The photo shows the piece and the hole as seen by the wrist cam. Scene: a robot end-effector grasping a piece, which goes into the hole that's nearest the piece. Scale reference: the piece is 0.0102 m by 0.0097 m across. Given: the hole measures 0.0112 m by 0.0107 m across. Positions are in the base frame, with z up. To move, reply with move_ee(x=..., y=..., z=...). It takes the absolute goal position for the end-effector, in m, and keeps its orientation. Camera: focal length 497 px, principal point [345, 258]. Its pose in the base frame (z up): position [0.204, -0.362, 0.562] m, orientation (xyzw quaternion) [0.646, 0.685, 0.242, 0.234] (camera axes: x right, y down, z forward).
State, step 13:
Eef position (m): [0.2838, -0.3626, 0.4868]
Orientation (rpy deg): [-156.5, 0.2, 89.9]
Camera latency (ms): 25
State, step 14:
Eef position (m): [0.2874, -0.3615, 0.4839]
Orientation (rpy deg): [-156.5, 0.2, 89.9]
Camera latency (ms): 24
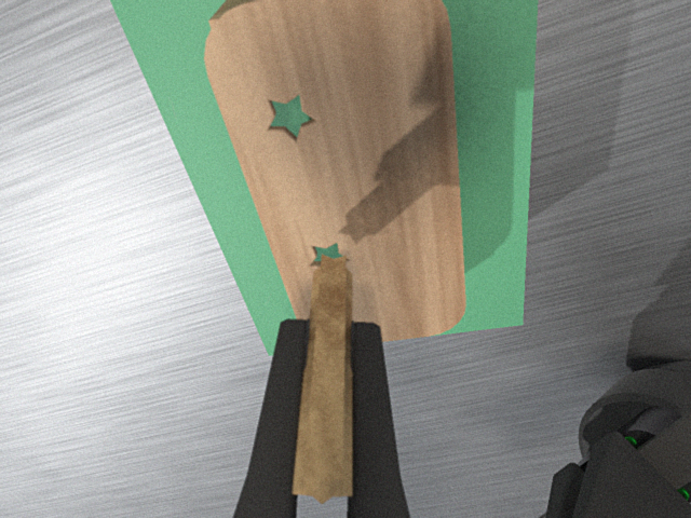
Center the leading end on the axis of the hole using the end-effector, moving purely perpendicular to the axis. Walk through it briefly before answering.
Now at [0.2874, -0.3615, 0.4839]
Move by [0.0036, -0.0014, 0.0000]
x: 0.2874 + 0.0036 = 0.2910
y: -0.3615 - 0.0014 = -0.3629
z: 0.4839 + 0.0000 = 0.4839
Answer: move_ee(x=0.2910, y=-0.3629, z=0.4839)
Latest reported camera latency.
24 ms
